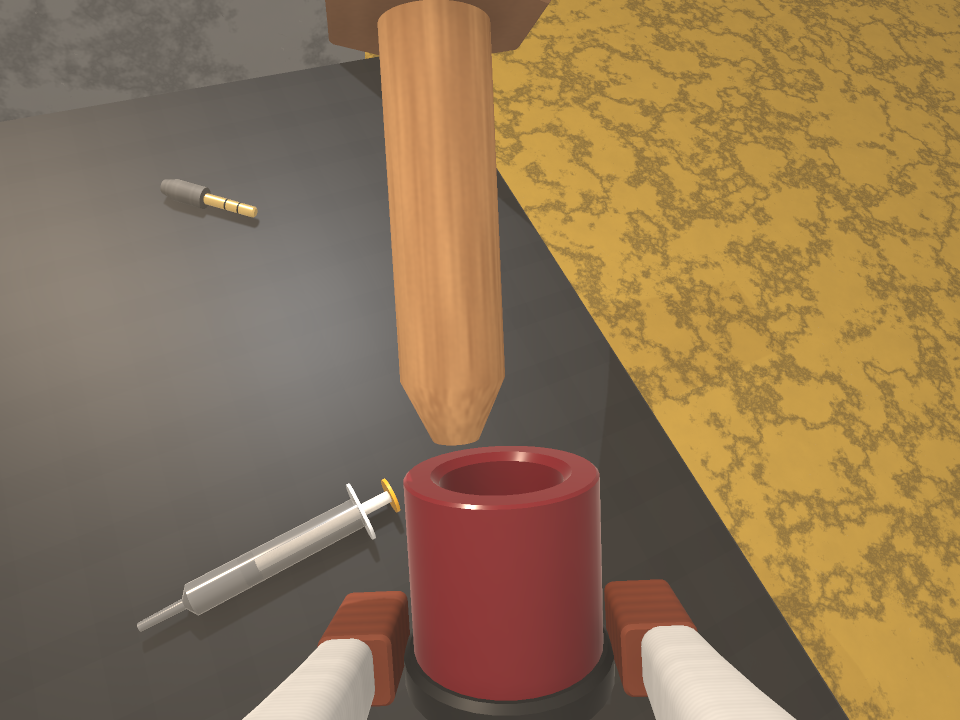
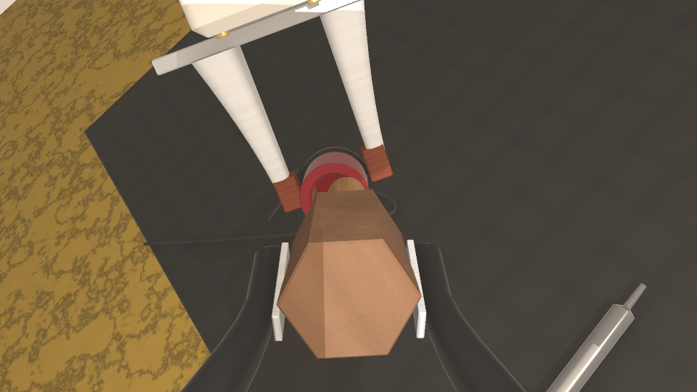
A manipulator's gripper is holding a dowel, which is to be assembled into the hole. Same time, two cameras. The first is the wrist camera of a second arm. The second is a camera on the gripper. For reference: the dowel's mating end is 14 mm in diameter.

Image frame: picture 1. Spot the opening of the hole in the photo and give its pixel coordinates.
(500, 471)
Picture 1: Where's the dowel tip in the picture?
(456, 439)
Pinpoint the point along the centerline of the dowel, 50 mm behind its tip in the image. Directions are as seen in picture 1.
(435, 49)
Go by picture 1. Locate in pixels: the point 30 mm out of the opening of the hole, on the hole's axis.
(491, 253)
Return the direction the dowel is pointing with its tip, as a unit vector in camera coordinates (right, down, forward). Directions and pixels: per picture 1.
[0.05, 0.99, 0.13]
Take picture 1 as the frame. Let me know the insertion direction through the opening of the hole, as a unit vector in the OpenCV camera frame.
[0.05, 0.99, 0.13]
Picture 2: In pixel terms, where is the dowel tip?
(346, 190)
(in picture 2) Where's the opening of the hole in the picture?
(334, 197)
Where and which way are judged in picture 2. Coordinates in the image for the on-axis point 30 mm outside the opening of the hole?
(333, 220)
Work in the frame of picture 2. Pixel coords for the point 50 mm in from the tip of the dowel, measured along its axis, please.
(347, 232)
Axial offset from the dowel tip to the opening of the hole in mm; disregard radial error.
5.4 mm
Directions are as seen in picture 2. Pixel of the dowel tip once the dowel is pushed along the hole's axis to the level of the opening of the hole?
(346, 187)
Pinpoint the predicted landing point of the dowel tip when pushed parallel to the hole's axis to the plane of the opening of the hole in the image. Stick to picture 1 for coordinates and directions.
(458, 477)
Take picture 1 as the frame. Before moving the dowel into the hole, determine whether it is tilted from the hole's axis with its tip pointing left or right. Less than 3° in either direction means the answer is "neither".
neither
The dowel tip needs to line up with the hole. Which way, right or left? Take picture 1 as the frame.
right
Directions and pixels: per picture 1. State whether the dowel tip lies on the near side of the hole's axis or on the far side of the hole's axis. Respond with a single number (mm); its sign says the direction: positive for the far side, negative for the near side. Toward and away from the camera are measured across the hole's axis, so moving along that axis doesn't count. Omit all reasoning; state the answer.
-2.0
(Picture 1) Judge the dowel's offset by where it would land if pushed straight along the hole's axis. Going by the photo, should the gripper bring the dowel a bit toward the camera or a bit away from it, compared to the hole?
A bit away from the camera, 2.0 mm.
